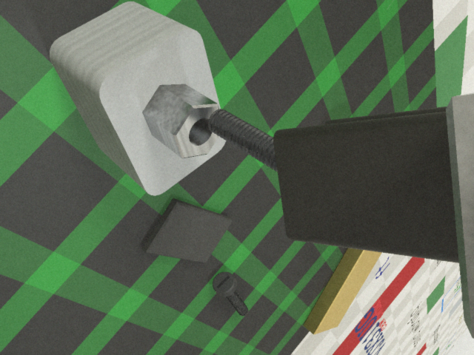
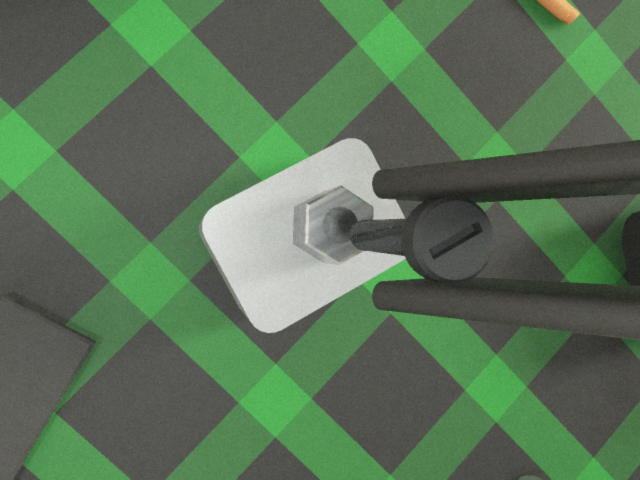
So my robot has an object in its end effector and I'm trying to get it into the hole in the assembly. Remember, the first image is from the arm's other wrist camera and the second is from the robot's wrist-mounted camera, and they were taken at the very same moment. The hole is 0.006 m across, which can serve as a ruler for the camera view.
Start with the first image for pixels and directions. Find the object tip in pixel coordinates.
(217, 120)
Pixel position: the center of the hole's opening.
(201, 132)
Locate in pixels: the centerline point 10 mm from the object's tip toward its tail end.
(253, 141)
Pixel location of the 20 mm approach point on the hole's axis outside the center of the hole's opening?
(272, 180)
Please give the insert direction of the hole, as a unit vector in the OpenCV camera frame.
[-0.65, -0.48, 0.59]
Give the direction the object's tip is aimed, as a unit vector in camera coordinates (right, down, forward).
[-0.67, -0.46, 0.58]
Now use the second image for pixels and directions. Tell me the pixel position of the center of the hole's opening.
(340, 225)
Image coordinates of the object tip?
(363, 235)
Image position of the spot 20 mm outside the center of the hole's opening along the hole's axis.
(379, 221)
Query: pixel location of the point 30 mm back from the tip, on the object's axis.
(446, 239)
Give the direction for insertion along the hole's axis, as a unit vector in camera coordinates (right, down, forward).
[-0.22, 0.00, 0.98]
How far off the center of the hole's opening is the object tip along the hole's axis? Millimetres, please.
2 mm
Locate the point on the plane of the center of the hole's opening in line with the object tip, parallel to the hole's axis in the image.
(360, 235)
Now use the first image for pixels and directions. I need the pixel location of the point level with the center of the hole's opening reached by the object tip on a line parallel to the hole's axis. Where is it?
(210, 115)
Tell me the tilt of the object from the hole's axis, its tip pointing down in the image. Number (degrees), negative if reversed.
1
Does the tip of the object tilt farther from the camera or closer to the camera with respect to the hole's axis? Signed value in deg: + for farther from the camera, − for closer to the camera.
-1
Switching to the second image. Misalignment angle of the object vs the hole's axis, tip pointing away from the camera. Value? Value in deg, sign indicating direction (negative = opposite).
-1
